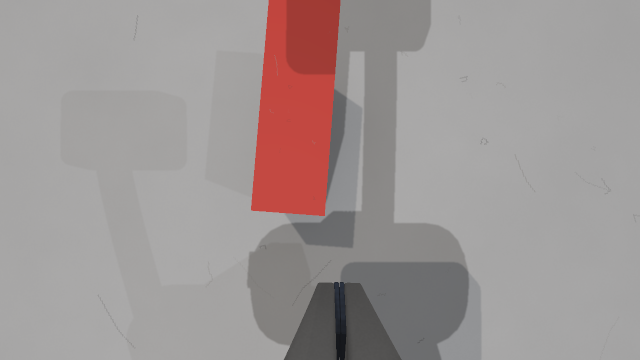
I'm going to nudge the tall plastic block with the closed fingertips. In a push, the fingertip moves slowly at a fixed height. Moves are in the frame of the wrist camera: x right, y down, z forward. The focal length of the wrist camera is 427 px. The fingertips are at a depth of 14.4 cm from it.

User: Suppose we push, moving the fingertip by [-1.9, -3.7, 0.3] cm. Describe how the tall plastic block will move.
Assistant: It slides, and turns clockwise by about 5° (seen from above).

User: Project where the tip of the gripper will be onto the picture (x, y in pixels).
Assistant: [283, 185]

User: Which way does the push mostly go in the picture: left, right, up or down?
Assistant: up
